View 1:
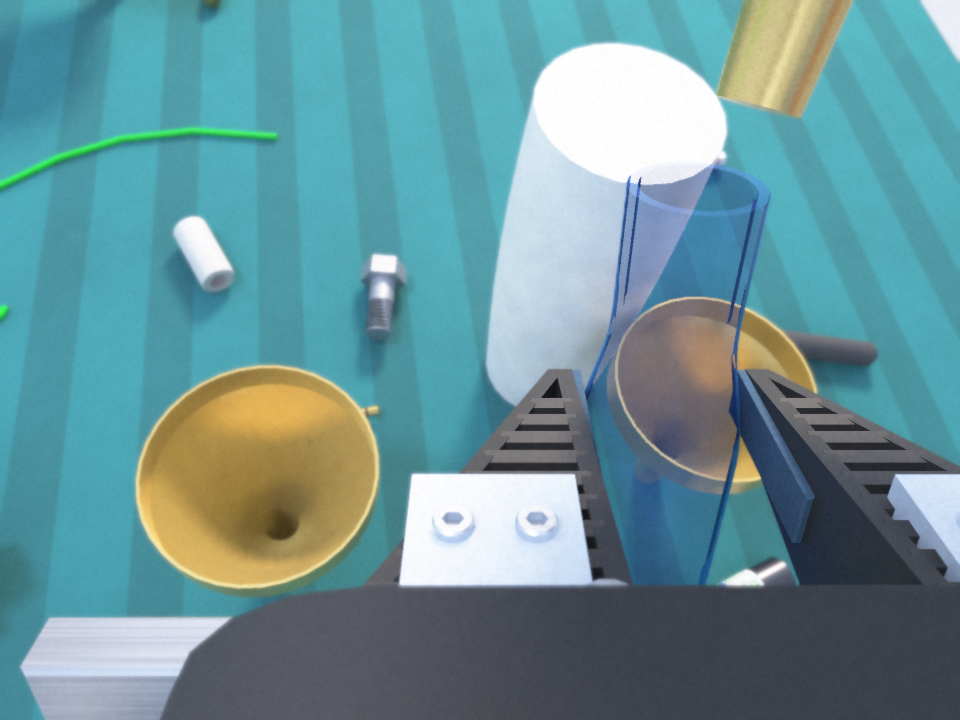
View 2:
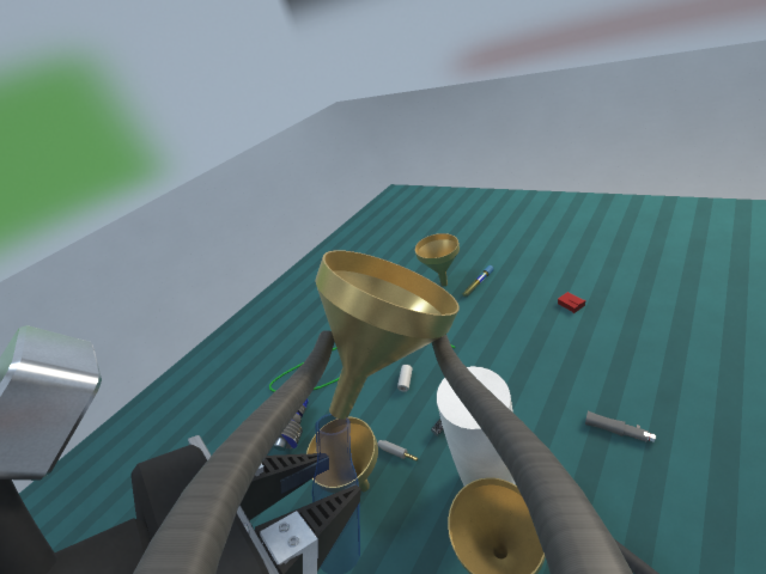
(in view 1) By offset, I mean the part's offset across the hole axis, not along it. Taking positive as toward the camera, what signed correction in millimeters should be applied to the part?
+2.2 mm

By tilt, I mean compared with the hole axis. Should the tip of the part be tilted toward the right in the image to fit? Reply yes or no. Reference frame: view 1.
yes

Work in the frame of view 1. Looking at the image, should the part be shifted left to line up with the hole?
Yes

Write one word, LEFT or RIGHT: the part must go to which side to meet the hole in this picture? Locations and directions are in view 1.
LEFT

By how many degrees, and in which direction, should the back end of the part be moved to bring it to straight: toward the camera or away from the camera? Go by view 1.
18.4°, toward the camera

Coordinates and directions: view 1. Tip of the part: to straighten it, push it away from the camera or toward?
Away

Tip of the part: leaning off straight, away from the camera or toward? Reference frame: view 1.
Toward
